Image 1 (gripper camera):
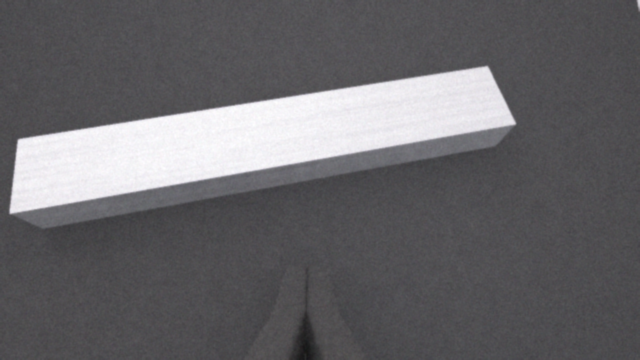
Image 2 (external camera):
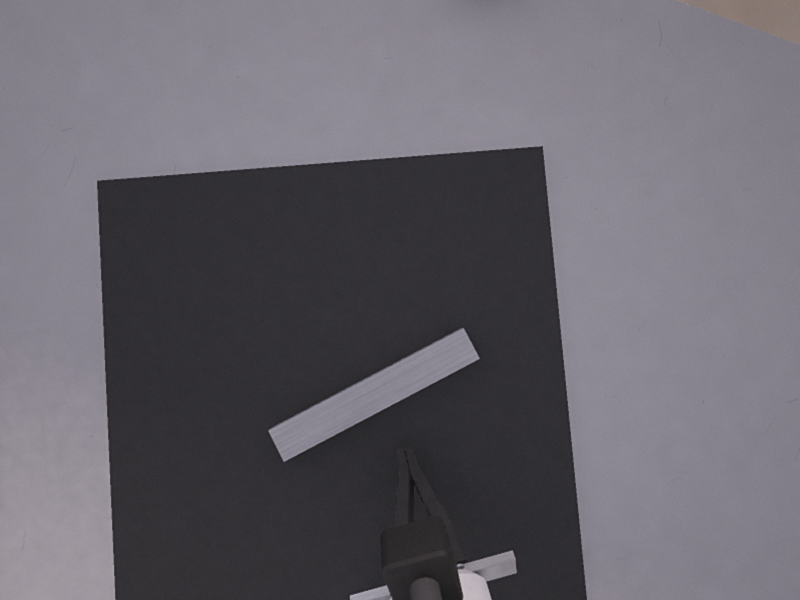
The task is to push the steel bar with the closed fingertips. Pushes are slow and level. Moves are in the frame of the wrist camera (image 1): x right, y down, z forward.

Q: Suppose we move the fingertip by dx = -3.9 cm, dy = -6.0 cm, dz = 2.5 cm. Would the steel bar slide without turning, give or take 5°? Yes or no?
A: No
